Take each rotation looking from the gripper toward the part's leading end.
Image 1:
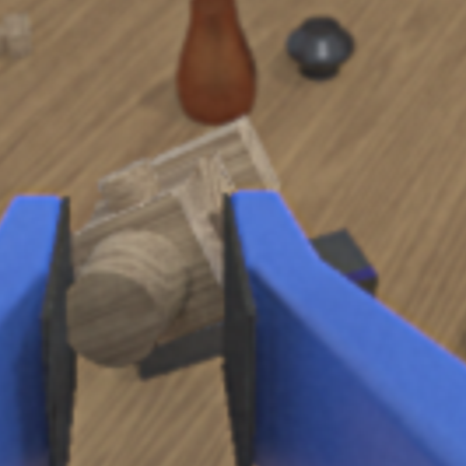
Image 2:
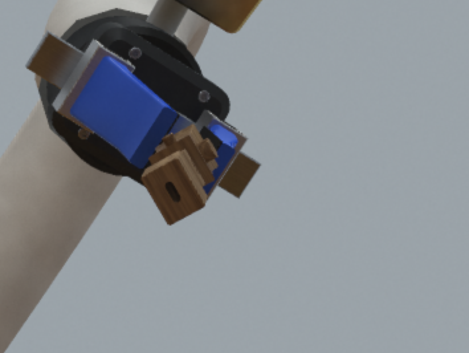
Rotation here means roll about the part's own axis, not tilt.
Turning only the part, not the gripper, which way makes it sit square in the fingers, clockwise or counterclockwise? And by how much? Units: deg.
Clockwise, 25 degrees
